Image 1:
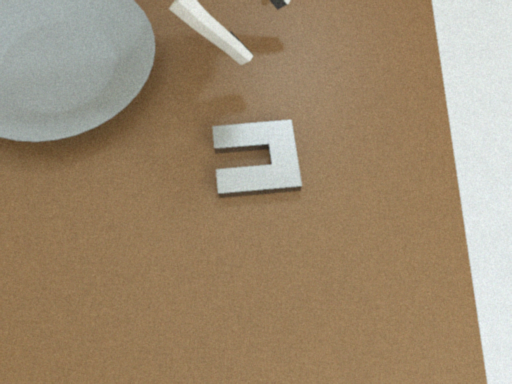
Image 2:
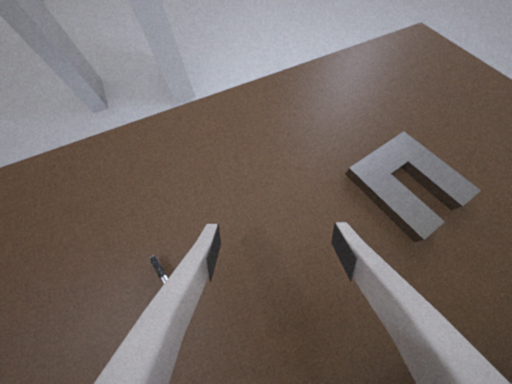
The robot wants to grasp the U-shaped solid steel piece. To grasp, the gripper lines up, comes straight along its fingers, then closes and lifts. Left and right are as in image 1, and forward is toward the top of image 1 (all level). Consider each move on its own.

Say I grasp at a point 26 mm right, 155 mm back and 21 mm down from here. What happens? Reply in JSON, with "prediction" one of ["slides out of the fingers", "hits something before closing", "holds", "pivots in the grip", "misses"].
{"prediction": "slides out of the fingers"}

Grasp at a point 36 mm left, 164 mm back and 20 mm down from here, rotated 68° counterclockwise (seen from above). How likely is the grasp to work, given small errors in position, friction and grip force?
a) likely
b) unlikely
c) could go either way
b

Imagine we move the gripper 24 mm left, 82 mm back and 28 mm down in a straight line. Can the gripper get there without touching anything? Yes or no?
No

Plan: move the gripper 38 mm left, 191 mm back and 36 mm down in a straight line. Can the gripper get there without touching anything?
No

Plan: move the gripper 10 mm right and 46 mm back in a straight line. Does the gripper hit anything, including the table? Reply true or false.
false

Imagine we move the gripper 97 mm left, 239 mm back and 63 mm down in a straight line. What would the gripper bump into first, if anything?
The U-shaped solid steel piece
